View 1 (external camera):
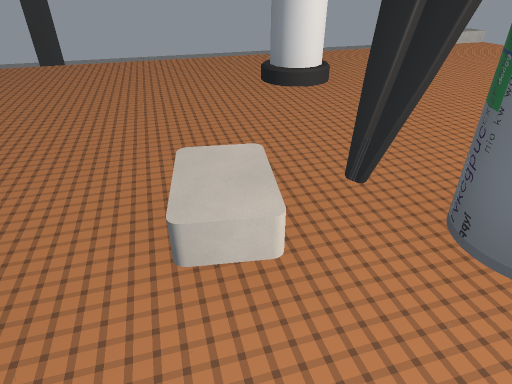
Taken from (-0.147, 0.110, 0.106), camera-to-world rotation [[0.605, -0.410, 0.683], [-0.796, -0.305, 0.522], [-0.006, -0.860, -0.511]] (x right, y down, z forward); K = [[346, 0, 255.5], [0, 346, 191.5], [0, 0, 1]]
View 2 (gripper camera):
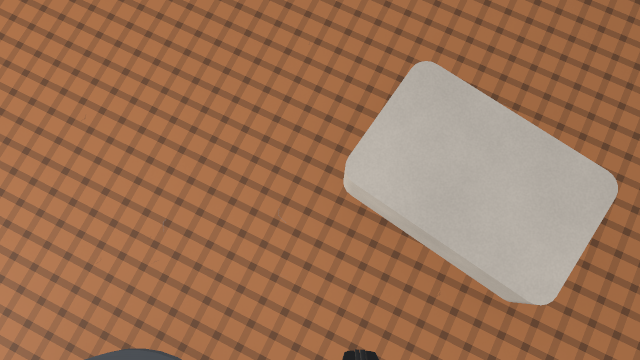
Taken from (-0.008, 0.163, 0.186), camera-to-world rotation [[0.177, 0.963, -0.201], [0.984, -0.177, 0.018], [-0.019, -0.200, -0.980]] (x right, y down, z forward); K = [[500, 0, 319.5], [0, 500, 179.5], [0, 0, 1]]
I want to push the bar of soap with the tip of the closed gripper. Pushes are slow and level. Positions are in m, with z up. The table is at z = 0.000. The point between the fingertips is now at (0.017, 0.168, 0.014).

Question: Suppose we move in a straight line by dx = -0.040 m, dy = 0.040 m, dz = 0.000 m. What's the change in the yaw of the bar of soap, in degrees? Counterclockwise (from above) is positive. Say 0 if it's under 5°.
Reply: 0

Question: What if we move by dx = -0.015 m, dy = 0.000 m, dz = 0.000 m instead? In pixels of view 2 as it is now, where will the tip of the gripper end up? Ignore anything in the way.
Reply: (350, 311)
